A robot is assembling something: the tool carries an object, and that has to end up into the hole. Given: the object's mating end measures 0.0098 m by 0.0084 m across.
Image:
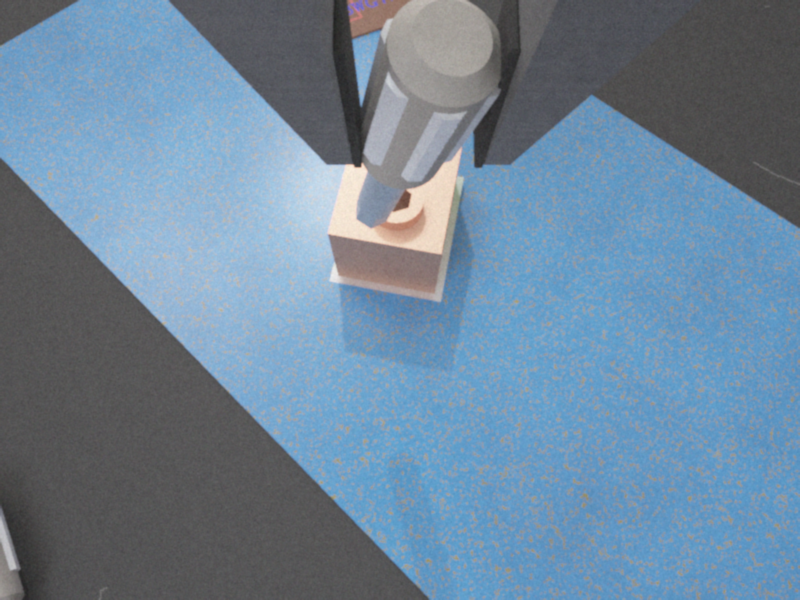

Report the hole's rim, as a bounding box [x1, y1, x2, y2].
[381, 185, 411, 211]
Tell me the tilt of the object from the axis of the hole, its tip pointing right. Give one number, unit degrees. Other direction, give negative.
-10
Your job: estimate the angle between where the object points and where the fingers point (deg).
11
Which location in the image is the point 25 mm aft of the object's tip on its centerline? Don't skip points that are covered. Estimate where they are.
(386, 180)
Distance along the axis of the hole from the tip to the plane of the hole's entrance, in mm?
26 mm
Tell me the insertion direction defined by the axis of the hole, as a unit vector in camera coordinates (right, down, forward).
[0.00, 0.35, 0.94]
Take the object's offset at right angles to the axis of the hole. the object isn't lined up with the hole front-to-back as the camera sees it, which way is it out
forward, toward the camera
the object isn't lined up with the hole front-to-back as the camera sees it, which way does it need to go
back, away from the camera
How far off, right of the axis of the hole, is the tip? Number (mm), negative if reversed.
-8
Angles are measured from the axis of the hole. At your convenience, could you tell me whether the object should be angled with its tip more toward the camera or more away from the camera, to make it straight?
Toward
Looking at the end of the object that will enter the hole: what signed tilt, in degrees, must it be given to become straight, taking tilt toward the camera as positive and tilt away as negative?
12°
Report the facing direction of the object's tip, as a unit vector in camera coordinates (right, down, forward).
[-0.19, 0.16, 0.97]
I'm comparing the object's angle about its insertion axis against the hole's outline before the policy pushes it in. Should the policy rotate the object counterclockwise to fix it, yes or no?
No.
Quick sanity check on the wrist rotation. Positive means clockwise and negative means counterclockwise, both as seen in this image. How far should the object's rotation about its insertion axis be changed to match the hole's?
12°
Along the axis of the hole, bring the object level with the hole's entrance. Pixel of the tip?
(374, 253)
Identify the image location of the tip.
(371, 212)
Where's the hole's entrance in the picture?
(396, 198)
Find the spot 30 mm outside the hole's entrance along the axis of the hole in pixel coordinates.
(396, 143)
